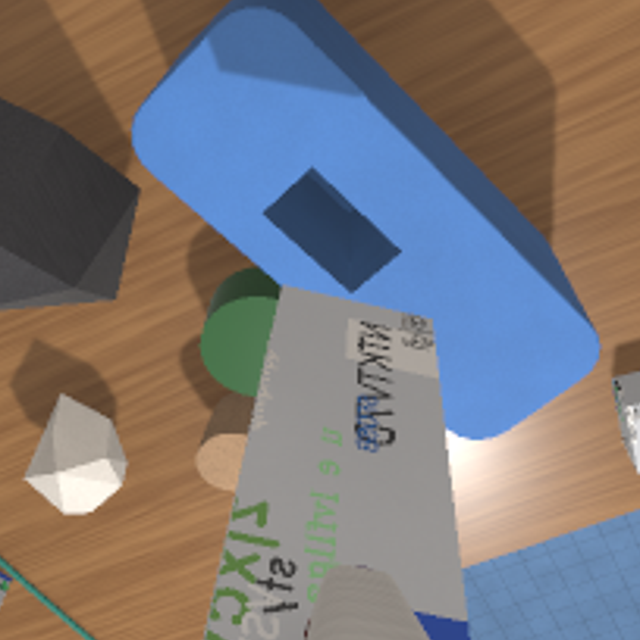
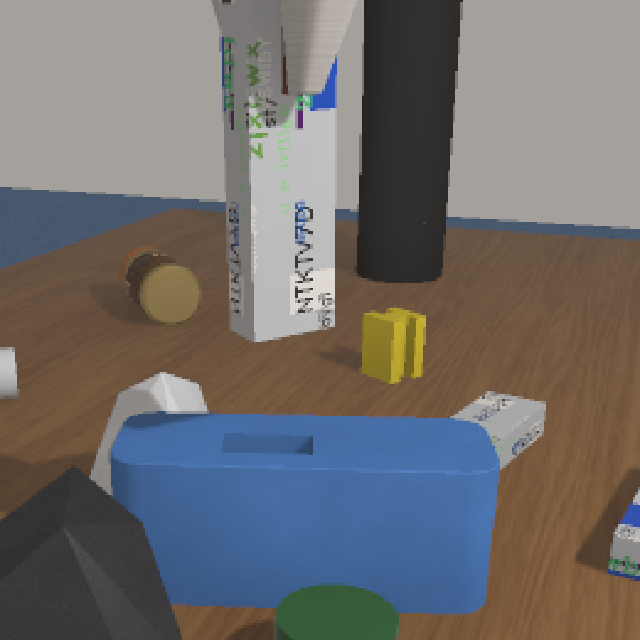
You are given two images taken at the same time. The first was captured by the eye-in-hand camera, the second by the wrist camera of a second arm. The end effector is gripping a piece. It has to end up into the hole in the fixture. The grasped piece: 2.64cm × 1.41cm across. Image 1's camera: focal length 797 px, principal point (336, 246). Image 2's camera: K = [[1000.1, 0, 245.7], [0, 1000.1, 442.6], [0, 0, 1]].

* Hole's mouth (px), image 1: (332, 232)
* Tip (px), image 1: (348, 334)
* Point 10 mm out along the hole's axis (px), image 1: (332, 253)
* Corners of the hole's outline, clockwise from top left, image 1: (261, 213), (312, 166), (402, 251), (351, 294)
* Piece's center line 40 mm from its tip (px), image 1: (338, 502)
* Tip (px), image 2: (282, 328)
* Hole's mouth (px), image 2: (267, 443)
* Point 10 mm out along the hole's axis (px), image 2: (267, 412)
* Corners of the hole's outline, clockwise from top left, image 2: (224, 433), (312, 435), (312, 454), (219, 452)
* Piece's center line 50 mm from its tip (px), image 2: (280, 150)
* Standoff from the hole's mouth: 36.0 mm
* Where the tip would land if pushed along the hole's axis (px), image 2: (280, 443)
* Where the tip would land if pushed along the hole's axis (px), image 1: (346, 244)

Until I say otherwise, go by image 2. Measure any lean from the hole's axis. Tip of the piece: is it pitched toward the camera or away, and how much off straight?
Away, 2°

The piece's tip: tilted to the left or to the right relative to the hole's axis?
Right

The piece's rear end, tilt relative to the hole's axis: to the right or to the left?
Left

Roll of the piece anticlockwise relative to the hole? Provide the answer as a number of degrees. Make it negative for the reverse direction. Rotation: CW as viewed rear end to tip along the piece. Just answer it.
32

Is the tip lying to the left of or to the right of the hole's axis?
Right

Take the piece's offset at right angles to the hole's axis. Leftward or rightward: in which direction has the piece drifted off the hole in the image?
Rightward
